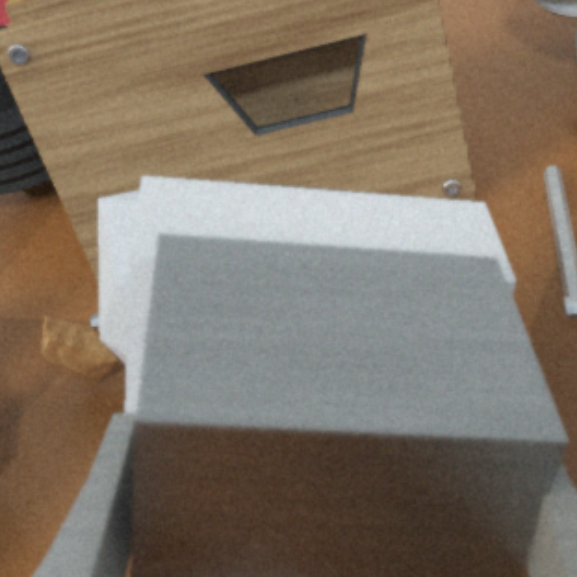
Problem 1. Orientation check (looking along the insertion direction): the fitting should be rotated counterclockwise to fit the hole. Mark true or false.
True
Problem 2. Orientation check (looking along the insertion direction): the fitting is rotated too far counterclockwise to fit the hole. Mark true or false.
False
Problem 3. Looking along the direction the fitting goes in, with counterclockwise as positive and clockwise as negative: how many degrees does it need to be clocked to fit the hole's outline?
21°
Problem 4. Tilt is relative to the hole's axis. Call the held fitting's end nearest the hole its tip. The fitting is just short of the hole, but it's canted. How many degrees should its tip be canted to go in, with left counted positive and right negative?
-3°
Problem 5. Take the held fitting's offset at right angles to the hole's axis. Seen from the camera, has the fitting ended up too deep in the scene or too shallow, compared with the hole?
Too shallow
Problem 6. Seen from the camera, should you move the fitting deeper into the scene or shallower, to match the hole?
Deeper
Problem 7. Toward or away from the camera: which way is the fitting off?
Toward the camera
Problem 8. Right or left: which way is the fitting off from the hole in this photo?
It's off to the right.
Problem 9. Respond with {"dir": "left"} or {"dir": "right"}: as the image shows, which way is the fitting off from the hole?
{"dir": "right"}
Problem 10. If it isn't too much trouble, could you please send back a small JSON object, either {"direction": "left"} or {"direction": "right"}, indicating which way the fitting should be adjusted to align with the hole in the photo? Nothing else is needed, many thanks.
{"direction": "left"}
